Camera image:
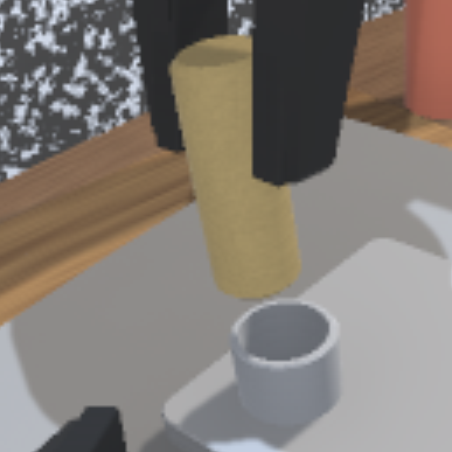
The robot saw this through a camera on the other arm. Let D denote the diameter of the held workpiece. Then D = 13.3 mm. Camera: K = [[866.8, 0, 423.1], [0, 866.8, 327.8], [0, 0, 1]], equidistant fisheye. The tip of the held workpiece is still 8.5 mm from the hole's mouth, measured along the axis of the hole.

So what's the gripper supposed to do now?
Tilt the held workpiece's upper end 3° right, pivoting on its bottom. Move the held workpiece 3 mm right and 3 mm toward the camera. Then slide it straight in.
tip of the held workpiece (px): [258, 277]
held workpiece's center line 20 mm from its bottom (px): [237, 160]
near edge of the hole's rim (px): [287, 360]
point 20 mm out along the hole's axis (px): [270, 219]
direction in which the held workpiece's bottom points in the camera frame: [0.04, 0.77, 0.64]
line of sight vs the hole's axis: 52°
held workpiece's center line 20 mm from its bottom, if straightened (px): [244, 158]
